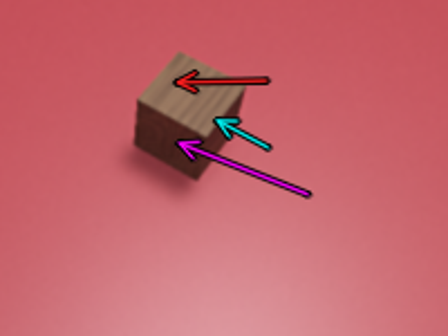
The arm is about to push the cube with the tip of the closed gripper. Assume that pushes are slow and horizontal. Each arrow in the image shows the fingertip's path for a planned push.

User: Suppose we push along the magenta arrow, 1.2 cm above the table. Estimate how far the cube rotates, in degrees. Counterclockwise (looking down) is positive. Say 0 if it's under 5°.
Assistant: -45

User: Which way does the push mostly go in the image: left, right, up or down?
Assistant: left

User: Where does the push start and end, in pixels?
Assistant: From (308, 194) to (179, 143)
